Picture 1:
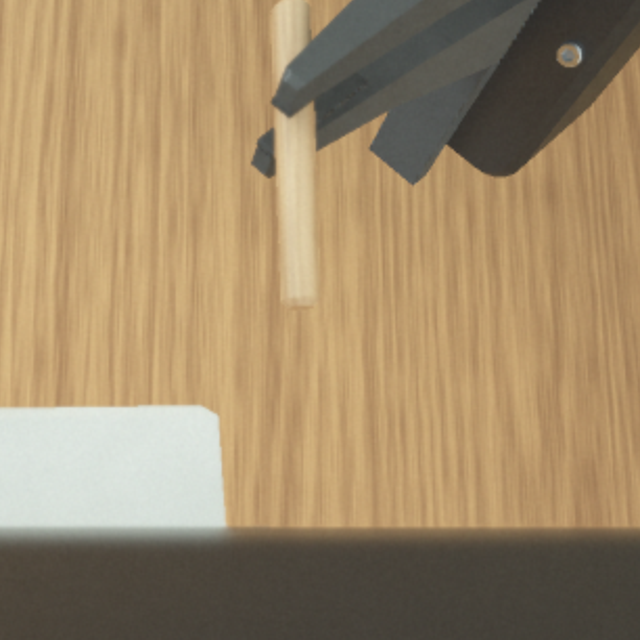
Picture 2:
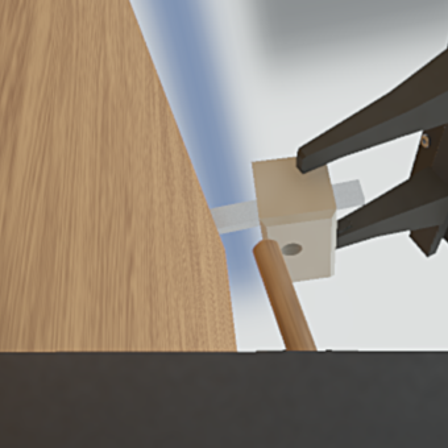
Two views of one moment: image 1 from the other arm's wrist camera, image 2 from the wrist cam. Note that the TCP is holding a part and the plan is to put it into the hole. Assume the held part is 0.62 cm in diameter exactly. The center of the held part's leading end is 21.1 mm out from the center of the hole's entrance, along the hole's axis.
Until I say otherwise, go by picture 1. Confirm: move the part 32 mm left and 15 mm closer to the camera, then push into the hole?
No. Swing the part's rear end 10° farther from the camera, pivoting on its leading end. Then make that move, and guide it straight in.
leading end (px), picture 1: (301, 307)
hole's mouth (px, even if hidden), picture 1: (92, 429)
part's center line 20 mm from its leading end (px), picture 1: (296, 182)
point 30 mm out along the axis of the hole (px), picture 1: (84, 232)
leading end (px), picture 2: (264, 244)
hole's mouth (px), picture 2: (291, 249)
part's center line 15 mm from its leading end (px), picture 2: (283, 299)
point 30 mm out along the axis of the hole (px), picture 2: (306, 338)
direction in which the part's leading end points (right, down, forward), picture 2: [-0.32, -0.85, 0.43]
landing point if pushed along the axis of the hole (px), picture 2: (254, 173)
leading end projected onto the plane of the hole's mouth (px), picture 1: (313, 437)
